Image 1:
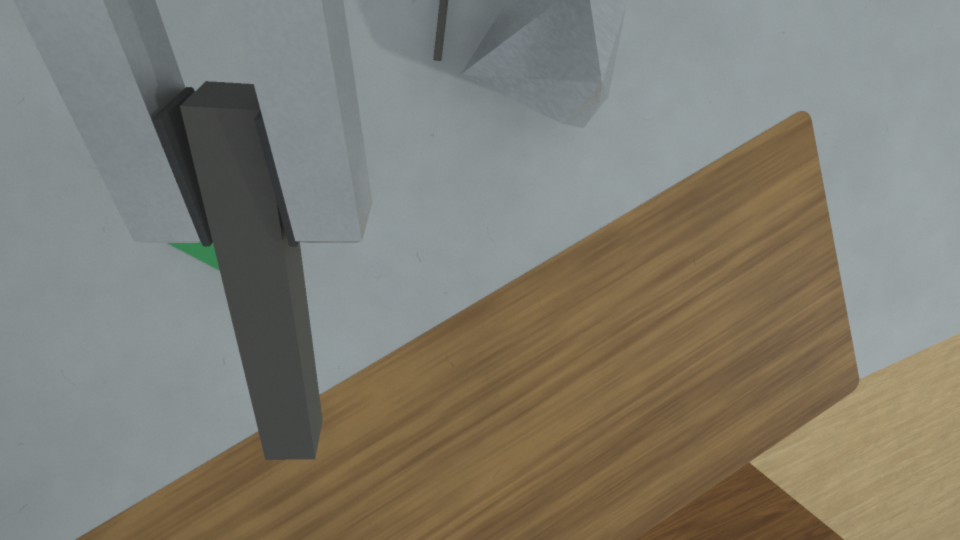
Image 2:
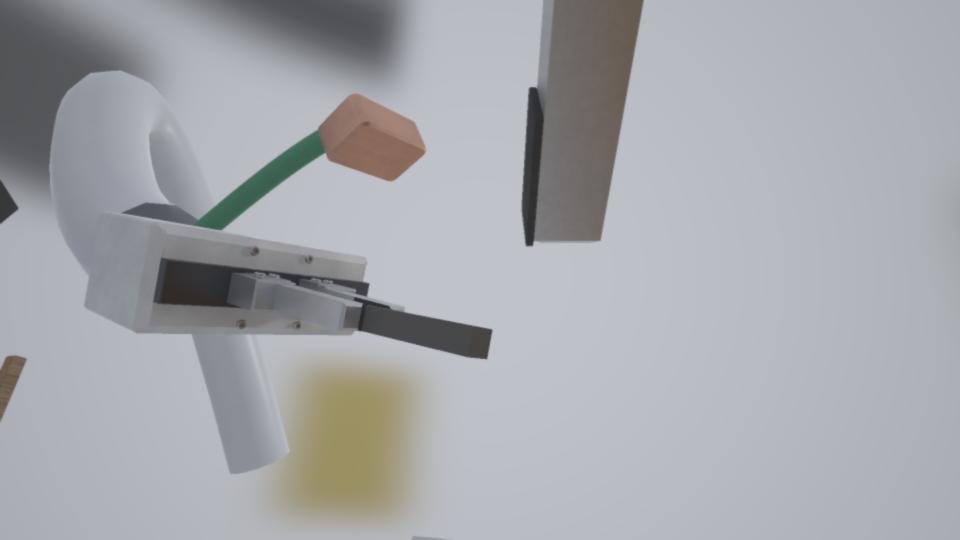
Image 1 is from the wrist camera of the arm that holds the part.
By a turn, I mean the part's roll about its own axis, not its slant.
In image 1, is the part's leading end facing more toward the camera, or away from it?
Away
